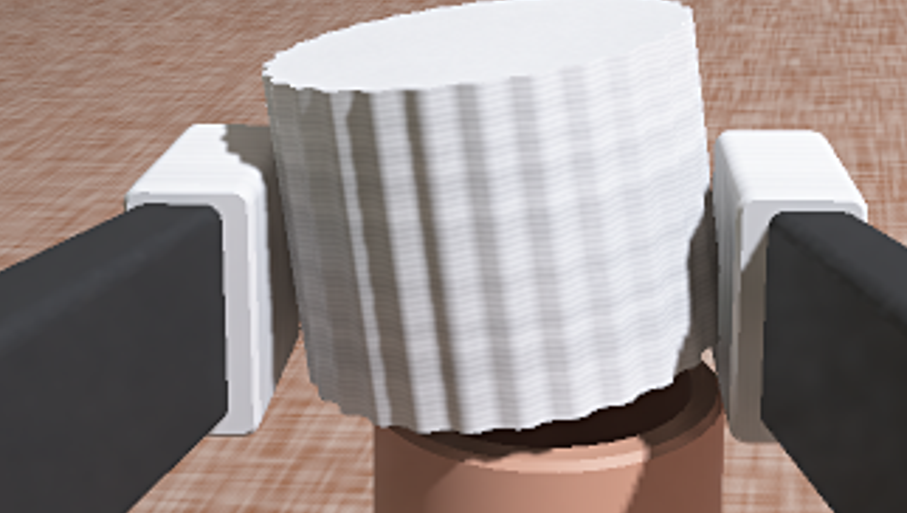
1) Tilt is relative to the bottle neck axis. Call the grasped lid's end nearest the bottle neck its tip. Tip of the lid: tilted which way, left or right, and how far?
8° to the right
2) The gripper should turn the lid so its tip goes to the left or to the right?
So the tip goes to the left.
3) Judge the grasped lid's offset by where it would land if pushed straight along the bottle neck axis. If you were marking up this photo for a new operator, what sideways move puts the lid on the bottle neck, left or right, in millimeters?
Right, 3.0 mm
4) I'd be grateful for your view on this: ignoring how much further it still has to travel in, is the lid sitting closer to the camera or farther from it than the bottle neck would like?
farther
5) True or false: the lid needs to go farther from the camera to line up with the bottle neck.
False
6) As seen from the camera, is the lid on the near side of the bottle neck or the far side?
far
